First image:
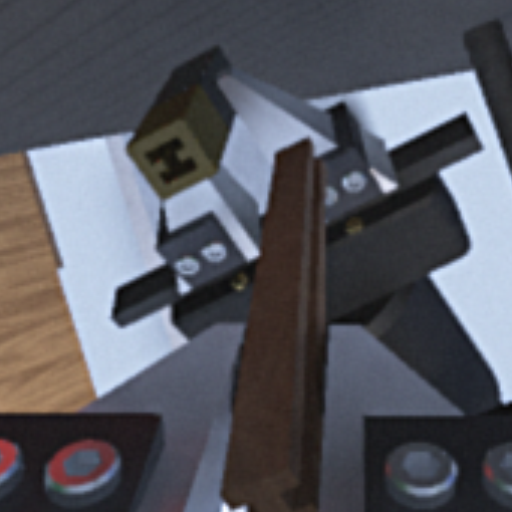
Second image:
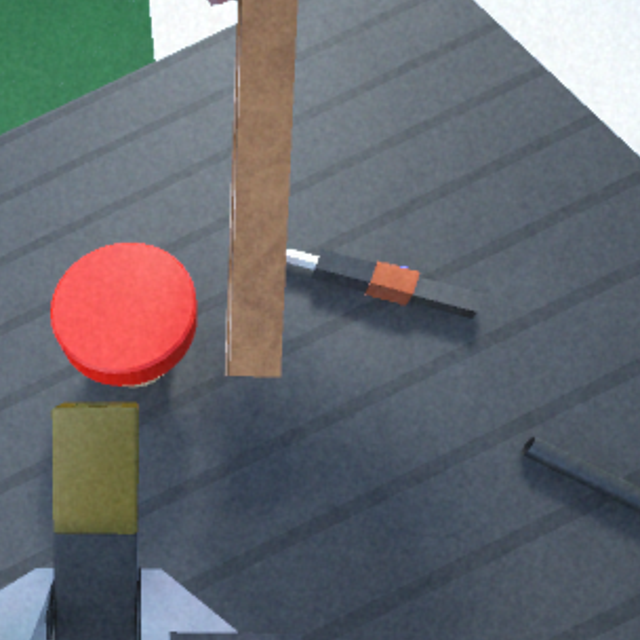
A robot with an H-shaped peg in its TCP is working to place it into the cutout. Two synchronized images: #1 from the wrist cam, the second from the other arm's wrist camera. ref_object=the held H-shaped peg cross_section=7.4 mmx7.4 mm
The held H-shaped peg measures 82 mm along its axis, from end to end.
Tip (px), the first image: [300, 159]
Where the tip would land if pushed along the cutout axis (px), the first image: [301, 148]
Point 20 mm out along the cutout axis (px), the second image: [98, 285]
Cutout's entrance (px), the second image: [98, 404]
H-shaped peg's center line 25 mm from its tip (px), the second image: [258, 203]
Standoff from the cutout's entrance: 5 mm

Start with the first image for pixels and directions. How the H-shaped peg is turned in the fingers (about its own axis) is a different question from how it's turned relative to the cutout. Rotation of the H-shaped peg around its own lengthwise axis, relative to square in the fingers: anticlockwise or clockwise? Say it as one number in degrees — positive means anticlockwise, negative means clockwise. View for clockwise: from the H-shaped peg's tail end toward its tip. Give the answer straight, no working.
26
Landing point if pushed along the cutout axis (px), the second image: [250, 411]
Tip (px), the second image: [251, 376]
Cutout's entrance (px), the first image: [171, 160]

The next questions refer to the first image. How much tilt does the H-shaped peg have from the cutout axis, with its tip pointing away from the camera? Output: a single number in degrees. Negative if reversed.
0
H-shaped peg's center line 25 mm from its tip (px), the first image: [295, 221]

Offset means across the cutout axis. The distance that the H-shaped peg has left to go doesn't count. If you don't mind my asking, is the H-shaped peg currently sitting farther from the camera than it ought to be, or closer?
closer
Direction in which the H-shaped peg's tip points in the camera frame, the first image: [-0.04, -0.36, 0.93]
